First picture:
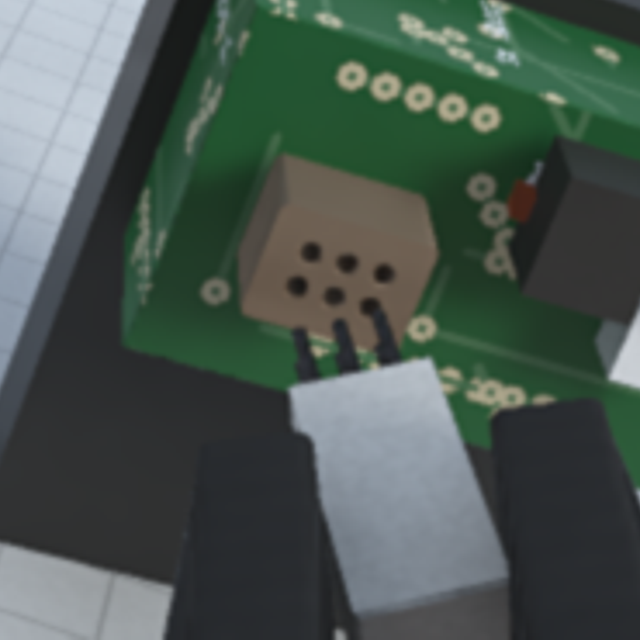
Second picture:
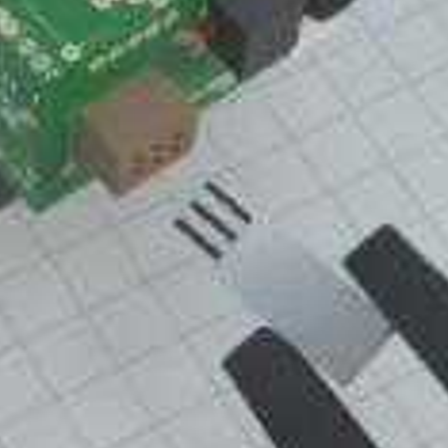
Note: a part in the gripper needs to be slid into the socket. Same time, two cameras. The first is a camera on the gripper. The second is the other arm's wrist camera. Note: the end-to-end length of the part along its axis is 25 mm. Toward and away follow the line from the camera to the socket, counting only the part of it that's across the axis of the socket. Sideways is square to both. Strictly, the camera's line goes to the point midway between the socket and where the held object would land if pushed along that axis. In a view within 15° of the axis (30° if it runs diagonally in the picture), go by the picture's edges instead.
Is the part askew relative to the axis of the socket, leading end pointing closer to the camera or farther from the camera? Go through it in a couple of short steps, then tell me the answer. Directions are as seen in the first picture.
Leading end at (340, 340)
20 mm back along its center line: (414, 567)
If it were straight, that would be at (368, 524)
The difference has a component of 54.6 px farther from the camera
At about 15.63 px/mm, that's 54.6 / 15.63 = 3.5 mm
Its tail end leans asin(3.5 / 20) = 10° that way, so its leading end points closer to the camera
=> closer
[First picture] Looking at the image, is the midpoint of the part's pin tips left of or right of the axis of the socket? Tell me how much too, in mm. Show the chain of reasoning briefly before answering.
Leading end at (340, 340), socket at (339, 281)
Gap along the axis ≈ 6.9 mm
Pushed straight in, it lands at (332, 287)
Its miss has a component of 8.2 px left
Scale that way ≈ 15.34 px/mm
Offset = 8.2 / 15.34 = 0.5 mm
=> left, 0.5 mm
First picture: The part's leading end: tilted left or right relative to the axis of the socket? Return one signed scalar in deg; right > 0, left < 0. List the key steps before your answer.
Leading end at (340, 340)
20 mm back along its center line: (414, 567)
If it were straight, that would be at (368, 524)
The difference has a component of 38.9 px right
At about 18.25 px/mm, that's 38.9 / 18.25 = 2.1 mm
Its tail end leans asin(2.1 / 20) = 6° that way, so its leading end points left
=> -6
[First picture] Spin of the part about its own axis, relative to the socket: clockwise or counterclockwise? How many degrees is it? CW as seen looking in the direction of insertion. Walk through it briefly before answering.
Across its leading end, its midline runs from (295, 349) to (385, 331)
Matched to the socket, that would run from (298, 332) to (382, 347)
So it's rolled about 26° counterclockwise
=> counterclockwise, 26°
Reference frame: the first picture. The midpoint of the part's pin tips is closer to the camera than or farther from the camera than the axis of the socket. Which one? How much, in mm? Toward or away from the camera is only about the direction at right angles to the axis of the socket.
farther, 0.3 mm
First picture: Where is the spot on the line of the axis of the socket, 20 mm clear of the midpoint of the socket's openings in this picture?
(366, 448)
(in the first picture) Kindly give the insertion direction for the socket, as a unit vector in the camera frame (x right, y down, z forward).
[-0.13, -0.29, 0.95]
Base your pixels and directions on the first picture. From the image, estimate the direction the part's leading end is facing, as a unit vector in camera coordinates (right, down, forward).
[-0.25, -0.43, 0.87]
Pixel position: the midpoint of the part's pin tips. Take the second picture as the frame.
(193, 203)
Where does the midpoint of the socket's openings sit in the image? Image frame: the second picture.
(156, 155)
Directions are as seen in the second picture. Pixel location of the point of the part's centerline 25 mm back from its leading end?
(368, 354)
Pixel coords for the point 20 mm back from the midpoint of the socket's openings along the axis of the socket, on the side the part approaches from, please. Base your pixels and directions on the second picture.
(272, 285)
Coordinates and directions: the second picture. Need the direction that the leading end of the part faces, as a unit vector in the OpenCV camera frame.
[-0.73, -0.67, 0.18]
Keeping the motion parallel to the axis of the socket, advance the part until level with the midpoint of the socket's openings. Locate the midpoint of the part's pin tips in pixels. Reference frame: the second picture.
(154, 159)
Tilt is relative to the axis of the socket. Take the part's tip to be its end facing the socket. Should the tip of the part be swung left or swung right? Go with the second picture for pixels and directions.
It should be swung right.
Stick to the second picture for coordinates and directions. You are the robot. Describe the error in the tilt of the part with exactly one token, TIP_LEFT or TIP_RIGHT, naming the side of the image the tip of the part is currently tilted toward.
TIP_LEFT
